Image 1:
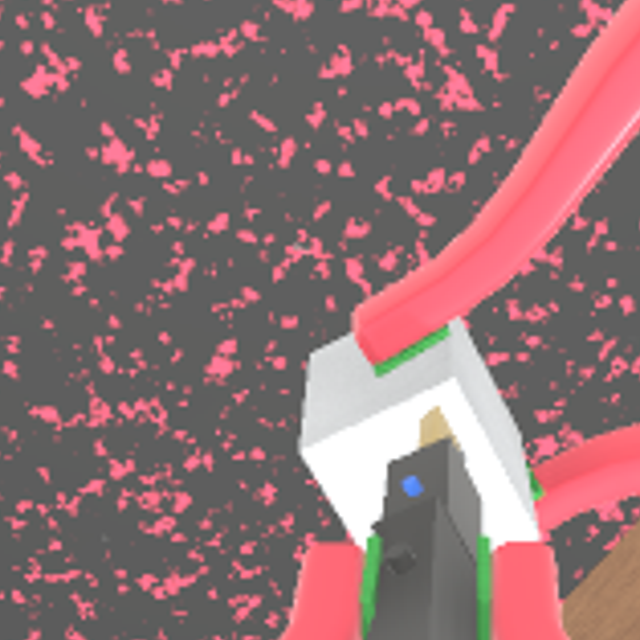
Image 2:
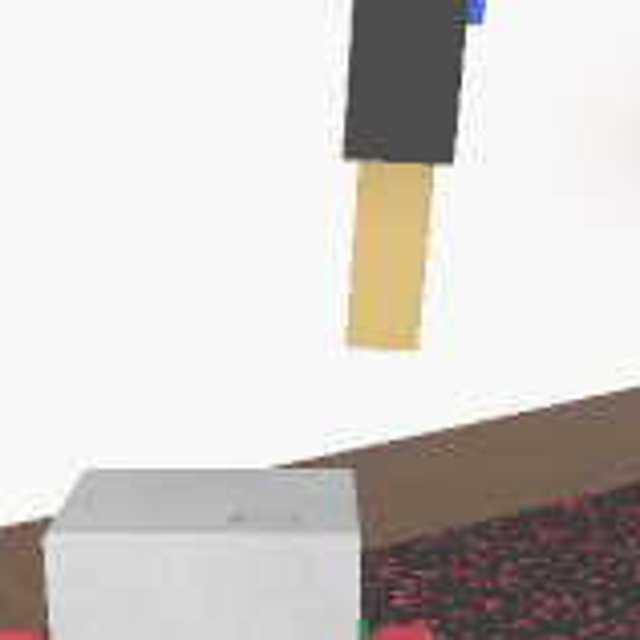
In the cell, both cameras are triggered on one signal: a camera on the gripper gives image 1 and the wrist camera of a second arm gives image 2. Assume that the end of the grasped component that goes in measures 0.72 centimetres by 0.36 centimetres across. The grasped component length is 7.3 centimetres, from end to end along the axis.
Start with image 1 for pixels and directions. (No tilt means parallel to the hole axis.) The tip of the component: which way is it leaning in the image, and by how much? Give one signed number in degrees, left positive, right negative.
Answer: -3°

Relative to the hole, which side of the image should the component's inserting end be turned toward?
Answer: Left

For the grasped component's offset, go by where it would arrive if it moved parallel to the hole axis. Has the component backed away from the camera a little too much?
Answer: No

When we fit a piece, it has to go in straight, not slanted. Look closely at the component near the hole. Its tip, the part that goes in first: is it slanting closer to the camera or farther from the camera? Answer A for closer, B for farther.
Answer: B

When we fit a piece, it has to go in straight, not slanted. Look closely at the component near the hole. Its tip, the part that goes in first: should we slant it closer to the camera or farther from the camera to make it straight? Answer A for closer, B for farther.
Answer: A

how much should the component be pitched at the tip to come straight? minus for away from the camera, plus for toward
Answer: +2°

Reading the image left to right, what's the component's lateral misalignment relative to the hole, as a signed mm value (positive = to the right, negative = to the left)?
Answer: -1.0 mm

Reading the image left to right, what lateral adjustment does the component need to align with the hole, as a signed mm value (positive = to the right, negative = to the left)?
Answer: +1.0 mm
